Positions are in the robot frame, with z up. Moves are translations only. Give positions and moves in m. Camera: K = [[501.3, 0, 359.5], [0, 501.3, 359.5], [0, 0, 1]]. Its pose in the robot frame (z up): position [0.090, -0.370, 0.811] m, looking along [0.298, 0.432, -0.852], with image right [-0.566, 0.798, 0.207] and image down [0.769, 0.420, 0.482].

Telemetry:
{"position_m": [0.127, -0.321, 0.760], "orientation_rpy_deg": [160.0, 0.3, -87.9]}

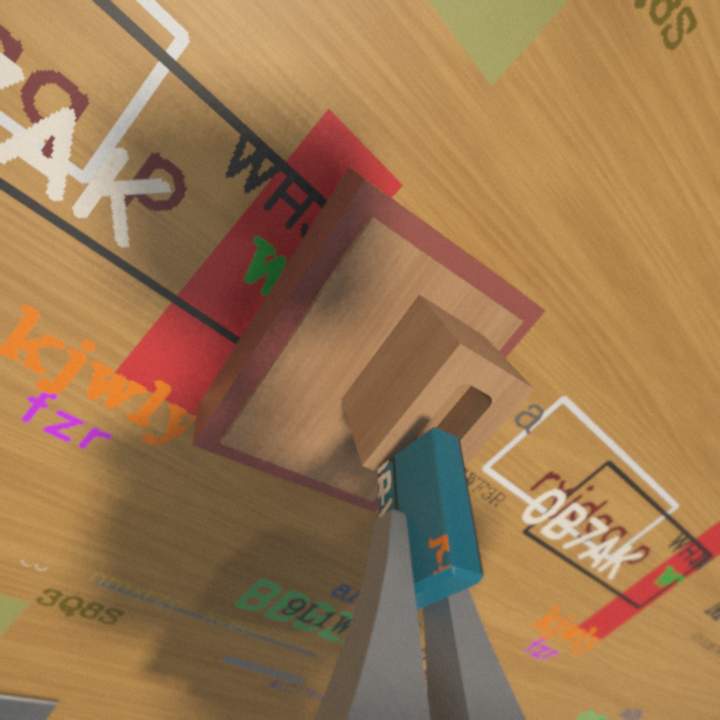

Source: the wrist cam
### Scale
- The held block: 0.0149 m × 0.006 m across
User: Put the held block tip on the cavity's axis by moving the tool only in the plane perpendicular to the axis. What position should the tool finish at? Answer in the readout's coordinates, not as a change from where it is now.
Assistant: [0.122, -0.317, 0.760]
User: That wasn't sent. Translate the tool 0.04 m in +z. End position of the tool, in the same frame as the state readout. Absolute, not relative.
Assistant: [0.127, -0.321, 0.800]
